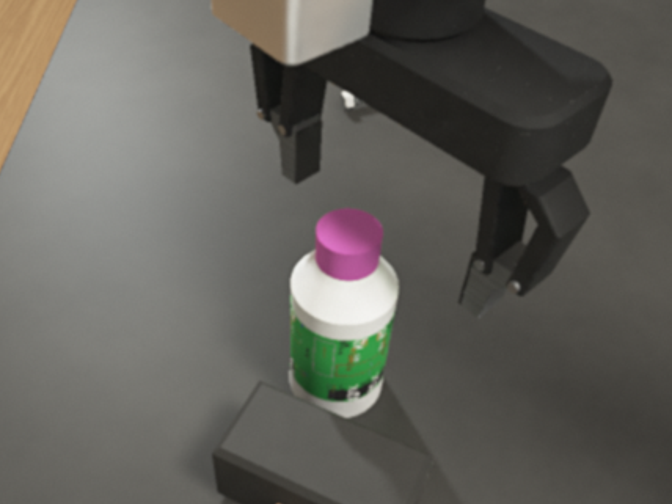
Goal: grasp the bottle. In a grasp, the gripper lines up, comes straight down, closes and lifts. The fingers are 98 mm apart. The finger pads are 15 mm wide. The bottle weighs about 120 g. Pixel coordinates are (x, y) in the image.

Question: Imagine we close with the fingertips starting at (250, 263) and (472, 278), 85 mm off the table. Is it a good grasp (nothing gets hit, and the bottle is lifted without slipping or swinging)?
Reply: Yes.
